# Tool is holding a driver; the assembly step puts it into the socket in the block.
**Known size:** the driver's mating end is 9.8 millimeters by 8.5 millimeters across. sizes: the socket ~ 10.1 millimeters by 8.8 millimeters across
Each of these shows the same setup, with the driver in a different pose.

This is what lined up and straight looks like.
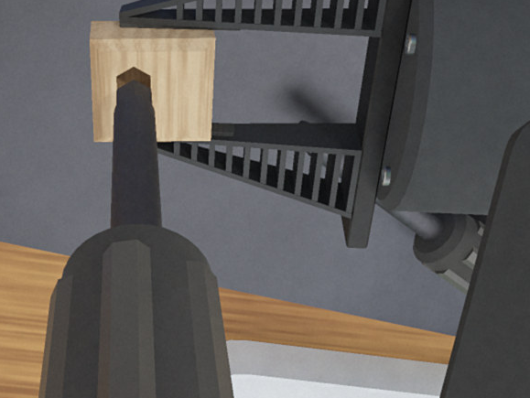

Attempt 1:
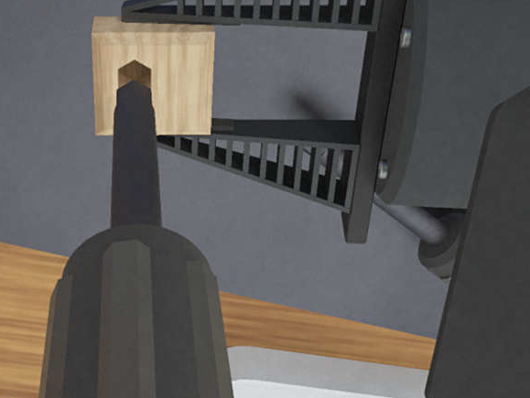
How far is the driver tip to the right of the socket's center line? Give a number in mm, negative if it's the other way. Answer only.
0
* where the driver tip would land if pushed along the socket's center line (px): (134, 79)
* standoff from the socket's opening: 13 mm

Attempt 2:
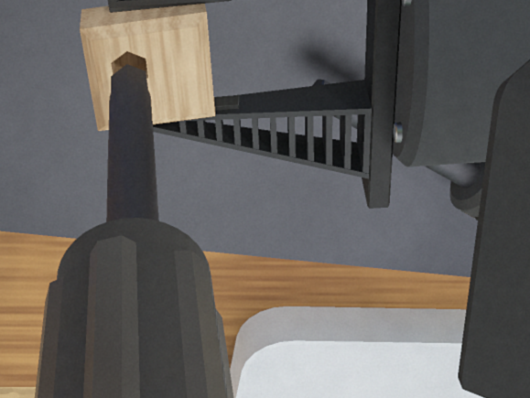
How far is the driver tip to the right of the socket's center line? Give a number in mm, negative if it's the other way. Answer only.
0
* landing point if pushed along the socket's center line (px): (129, 70)
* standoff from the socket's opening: 7 mm

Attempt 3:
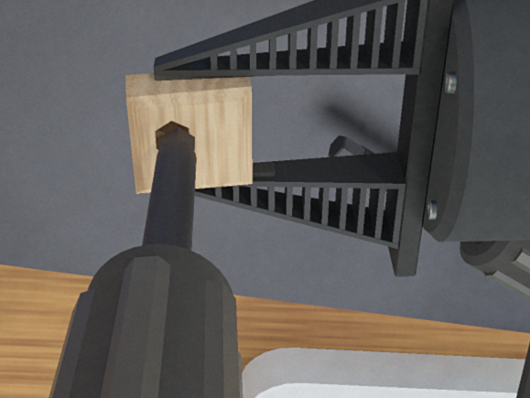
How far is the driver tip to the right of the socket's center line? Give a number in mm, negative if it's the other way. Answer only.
1
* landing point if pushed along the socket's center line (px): (177, 142)
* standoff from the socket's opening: 1 mm

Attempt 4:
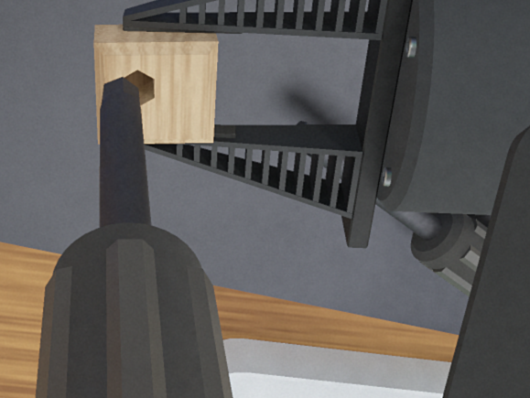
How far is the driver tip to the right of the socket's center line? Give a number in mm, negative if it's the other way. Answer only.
-4
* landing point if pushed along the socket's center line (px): (119, 79)
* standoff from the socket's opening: 9 mm
